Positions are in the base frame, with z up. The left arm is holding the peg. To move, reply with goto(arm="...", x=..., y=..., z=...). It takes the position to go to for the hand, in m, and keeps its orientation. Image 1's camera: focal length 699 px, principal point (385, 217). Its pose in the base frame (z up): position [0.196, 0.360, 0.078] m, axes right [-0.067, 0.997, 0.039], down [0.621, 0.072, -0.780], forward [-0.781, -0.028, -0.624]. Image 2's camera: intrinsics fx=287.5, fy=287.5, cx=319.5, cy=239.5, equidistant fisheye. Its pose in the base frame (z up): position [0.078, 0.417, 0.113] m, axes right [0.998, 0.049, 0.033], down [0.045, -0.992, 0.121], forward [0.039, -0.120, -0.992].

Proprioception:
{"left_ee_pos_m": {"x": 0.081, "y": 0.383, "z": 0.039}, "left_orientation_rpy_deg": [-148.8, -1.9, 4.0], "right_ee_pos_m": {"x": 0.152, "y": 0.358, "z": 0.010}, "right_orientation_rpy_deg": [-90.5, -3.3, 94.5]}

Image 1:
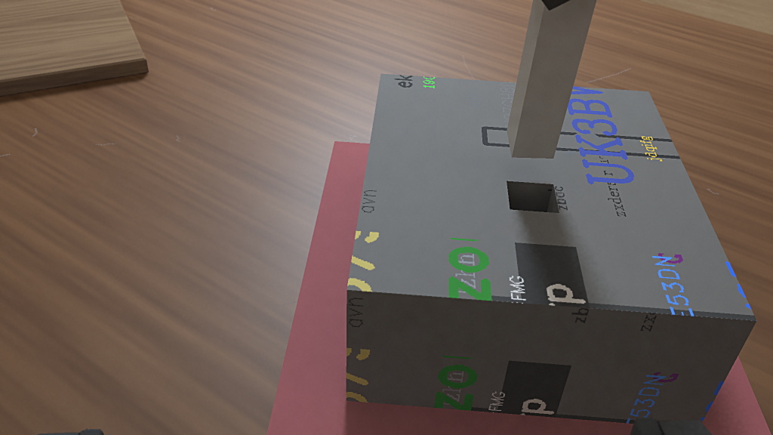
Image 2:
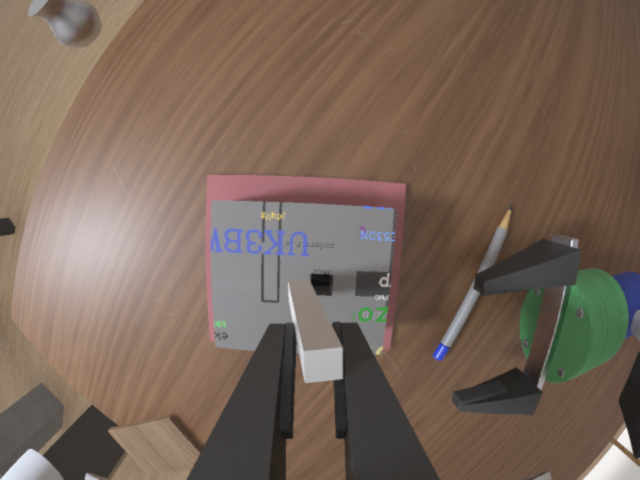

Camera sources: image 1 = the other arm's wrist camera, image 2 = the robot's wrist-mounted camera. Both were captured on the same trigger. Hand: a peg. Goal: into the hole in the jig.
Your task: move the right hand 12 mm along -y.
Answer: goto(arm="right", x=0.152, y=0.346, z=0.010)
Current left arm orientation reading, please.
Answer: [-148.8, -1.9, 4.0]
